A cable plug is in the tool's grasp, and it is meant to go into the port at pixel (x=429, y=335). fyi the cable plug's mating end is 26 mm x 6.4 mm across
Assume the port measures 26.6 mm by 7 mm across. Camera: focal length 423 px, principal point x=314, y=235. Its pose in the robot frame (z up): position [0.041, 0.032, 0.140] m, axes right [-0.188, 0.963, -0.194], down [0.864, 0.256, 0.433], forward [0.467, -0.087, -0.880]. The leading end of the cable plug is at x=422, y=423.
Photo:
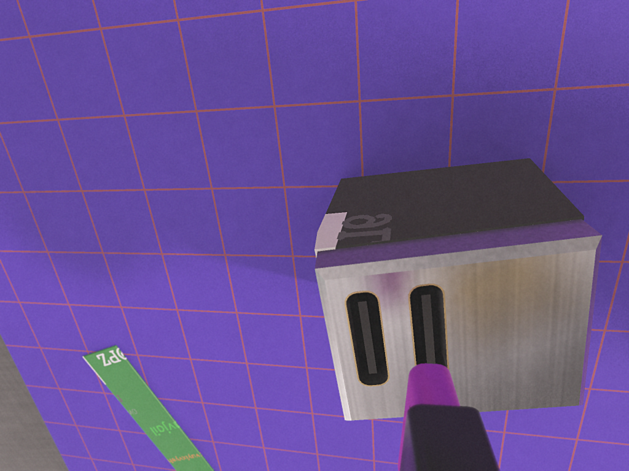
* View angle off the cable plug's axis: 49°

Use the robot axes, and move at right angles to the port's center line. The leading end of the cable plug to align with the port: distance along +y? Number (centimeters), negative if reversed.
0.62

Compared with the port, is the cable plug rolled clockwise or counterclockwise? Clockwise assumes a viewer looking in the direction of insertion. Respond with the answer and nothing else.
Clockwise

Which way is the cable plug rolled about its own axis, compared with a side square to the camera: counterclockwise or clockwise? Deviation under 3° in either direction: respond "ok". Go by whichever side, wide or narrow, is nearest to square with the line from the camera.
Clockwise

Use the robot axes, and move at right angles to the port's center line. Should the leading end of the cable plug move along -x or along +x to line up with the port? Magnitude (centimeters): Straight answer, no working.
0.10 cm +x

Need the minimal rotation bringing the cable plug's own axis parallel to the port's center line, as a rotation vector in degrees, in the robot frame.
[0, 0, 0]

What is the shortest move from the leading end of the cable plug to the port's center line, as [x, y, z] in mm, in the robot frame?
[1.0, 6.2, -0.7]
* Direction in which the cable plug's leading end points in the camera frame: [0.07, -0.42, 0.90]

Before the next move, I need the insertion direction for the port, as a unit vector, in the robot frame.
[0.04, -0.11, -0.99]
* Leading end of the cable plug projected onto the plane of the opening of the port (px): x=403, y=326

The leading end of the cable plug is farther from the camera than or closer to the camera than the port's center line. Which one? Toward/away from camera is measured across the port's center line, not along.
Closer

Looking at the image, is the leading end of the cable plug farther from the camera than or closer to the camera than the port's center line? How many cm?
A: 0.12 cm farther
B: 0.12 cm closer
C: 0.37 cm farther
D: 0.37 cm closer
D
